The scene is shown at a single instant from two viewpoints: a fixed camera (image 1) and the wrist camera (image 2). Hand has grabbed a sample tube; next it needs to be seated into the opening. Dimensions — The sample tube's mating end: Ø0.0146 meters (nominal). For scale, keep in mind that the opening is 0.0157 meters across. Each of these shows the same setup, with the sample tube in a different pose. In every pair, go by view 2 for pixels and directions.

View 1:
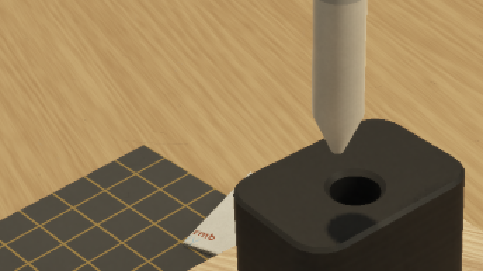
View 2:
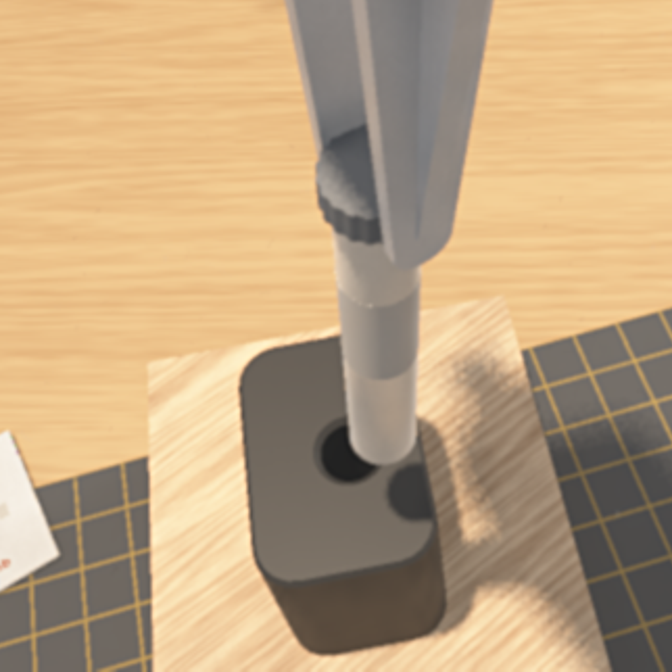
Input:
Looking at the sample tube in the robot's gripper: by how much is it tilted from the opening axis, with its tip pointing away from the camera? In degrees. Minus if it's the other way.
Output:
2
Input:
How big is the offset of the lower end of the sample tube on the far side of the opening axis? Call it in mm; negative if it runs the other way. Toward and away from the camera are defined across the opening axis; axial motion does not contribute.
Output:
-14.8
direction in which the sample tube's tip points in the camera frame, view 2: [0.02, 0.62, 0.78]

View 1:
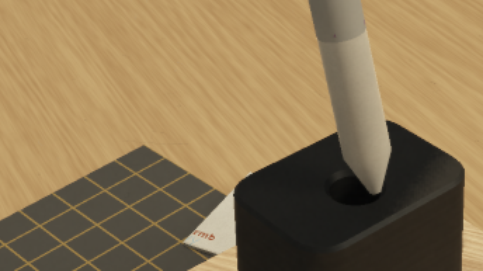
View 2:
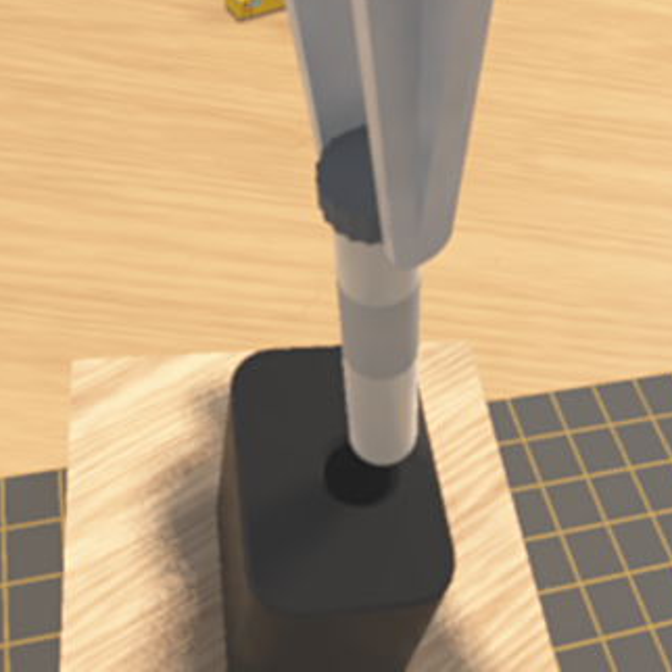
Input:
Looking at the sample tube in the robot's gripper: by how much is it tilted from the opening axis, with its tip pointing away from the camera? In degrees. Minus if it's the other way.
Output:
9
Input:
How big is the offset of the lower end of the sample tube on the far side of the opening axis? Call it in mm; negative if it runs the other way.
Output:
5.0
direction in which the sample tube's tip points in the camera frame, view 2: [0.02, 0.62, 0.78]

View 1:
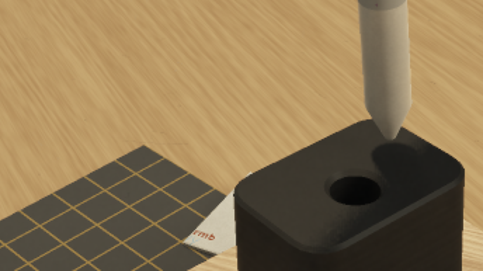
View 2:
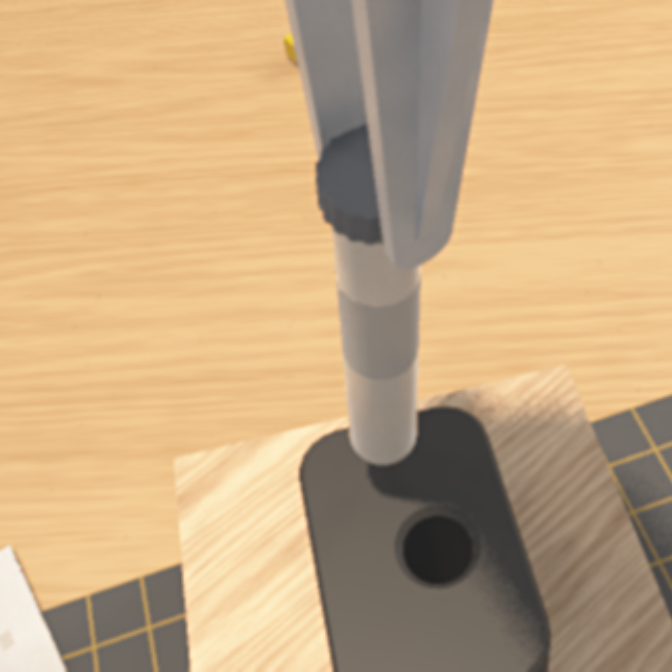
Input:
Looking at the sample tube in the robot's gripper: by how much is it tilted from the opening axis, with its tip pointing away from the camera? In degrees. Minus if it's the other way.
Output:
6
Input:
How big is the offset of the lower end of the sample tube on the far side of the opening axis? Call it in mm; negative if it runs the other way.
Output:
20.4
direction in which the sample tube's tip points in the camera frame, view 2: [0.02, 0.62, 0.78]

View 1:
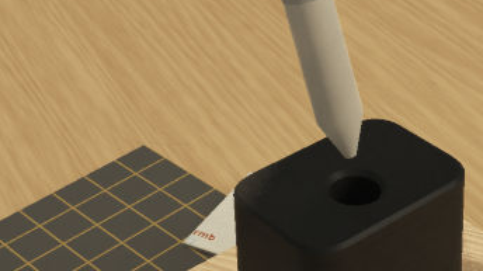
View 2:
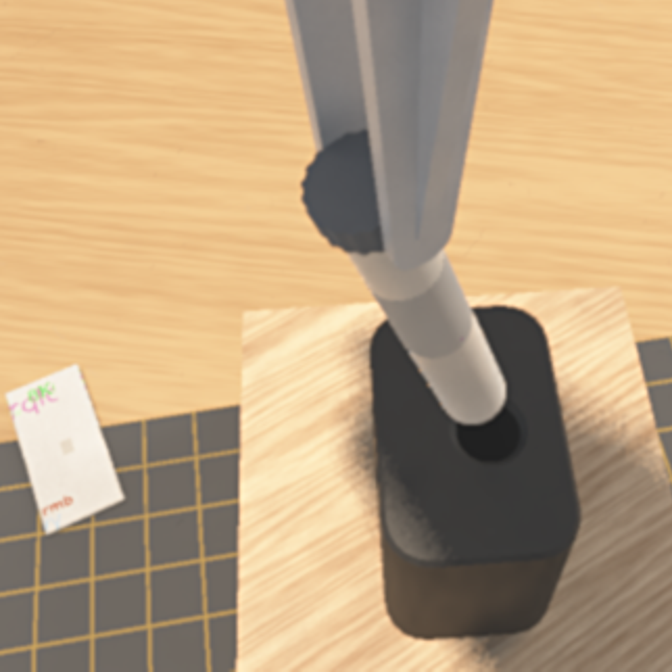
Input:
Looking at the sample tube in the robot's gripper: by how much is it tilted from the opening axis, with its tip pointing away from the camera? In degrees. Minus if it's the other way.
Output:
9
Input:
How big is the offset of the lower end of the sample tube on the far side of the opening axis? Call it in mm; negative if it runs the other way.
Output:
-0.6
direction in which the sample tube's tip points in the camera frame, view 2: [0.26, 0.51, 0.82]
